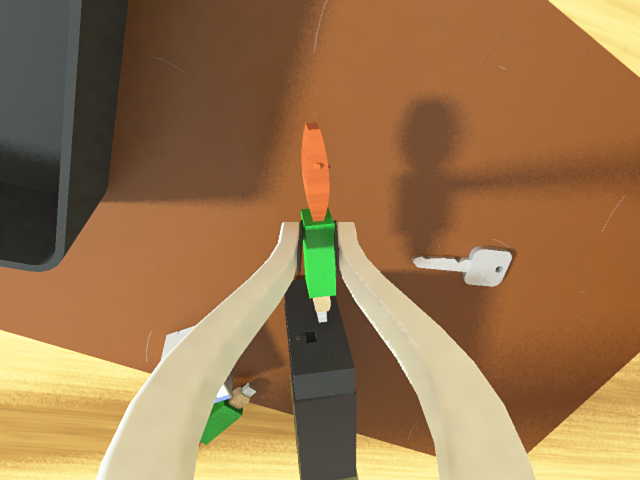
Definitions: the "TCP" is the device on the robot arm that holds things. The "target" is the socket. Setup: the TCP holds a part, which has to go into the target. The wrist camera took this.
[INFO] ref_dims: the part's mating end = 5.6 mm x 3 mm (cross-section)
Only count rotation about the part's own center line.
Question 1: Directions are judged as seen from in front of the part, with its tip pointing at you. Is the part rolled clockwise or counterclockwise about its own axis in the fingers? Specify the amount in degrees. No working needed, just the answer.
Clockwise, 8°
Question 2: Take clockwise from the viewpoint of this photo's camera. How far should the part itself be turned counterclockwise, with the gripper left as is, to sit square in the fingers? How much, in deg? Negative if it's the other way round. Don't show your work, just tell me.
-8
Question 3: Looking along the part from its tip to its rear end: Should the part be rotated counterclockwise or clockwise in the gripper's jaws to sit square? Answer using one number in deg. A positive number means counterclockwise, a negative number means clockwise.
+8
